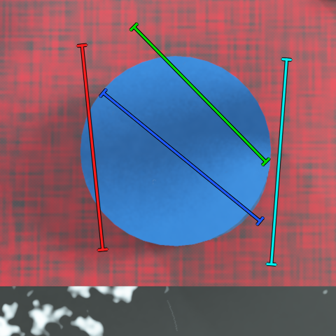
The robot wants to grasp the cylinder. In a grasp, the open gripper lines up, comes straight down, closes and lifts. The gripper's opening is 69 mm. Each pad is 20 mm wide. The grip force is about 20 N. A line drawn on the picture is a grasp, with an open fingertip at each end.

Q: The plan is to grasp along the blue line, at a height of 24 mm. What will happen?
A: It's held firmly, and lifts cleanly.
